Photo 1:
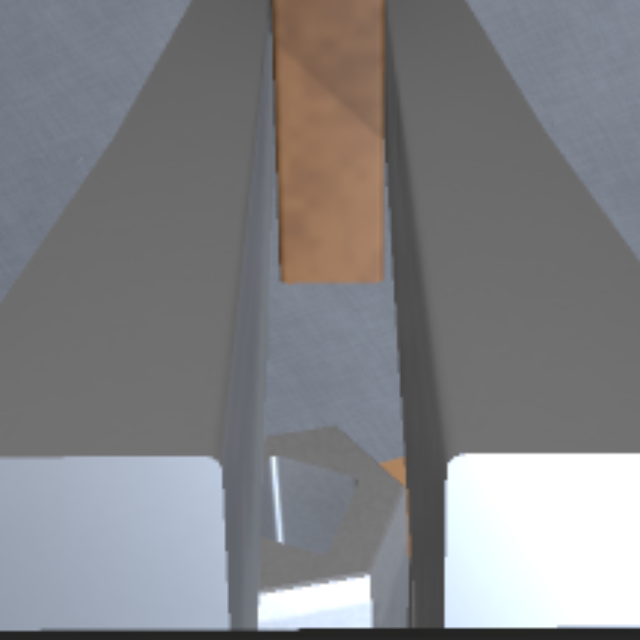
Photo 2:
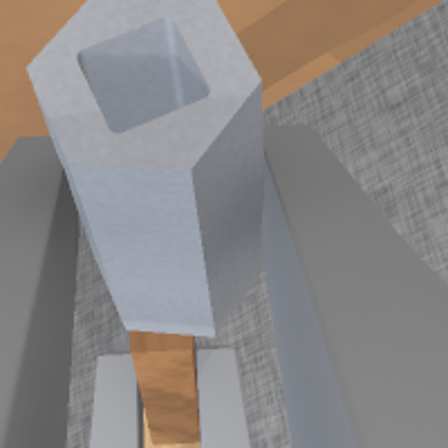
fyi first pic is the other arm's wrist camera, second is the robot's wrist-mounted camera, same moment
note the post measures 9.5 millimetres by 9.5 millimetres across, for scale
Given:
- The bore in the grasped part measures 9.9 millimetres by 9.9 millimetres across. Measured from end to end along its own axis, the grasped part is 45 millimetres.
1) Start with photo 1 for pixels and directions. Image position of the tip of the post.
(331, 248)
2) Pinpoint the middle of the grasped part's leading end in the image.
(297, 502)
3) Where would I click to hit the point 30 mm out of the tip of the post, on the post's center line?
(334, 484)
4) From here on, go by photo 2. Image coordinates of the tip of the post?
(161, 320)
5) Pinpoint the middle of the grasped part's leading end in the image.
(179, 260)
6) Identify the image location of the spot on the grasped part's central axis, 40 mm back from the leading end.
(147, 100)
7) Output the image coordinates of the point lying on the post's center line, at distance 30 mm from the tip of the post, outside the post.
(148, 237)
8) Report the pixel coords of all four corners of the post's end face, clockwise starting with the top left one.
(128, 292), (191, 288), (194, 349), (130, 353)
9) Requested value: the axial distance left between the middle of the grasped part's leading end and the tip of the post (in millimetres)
29 mm
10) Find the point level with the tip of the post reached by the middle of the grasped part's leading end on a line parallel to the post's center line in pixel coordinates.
(187, 338)
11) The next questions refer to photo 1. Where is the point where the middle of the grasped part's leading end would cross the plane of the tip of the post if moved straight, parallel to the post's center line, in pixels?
(290, 271)
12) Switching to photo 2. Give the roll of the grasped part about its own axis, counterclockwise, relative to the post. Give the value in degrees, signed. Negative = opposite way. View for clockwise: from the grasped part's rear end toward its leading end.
21.0
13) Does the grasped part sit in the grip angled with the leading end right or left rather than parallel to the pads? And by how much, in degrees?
Right, 3.7 degrees
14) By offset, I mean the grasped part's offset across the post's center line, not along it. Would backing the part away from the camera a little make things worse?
No
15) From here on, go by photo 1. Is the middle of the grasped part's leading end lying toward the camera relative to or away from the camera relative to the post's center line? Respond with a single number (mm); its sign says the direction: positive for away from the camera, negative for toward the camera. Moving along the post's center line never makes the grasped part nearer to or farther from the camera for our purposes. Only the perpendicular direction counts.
-3
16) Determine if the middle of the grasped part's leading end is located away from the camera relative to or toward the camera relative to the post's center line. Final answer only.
Toward
